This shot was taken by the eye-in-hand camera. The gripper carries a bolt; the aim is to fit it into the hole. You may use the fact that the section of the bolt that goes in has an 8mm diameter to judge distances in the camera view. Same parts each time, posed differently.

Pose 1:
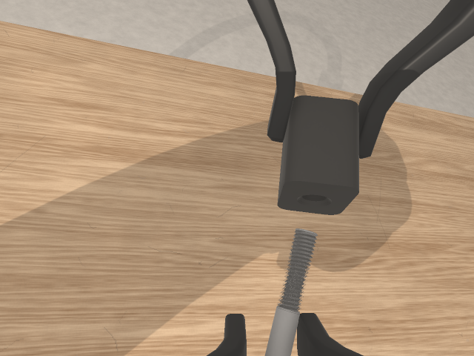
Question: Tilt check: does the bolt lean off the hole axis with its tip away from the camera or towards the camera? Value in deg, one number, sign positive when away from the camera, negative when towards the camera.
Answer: -7
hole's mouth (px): [314, 201]
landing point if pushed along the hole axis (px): [308, 198]

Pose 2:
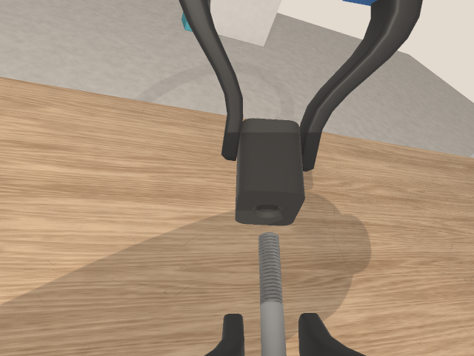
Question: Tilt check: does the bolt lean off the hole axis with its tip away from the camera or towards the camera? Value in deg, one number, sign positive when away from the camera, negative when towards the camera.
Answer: 9
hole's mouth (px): [267, 211]
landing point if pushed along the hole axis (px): [268, 212]

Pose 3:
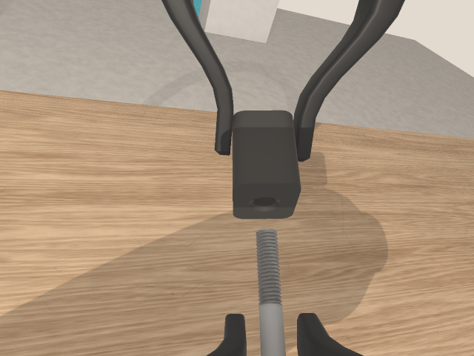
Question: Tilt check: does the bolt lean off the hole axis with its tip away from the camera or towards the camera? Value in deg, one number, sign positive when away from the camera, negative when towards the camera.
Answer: 0
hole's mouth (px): [264, 204]
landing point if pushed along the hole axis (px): [264, 204]
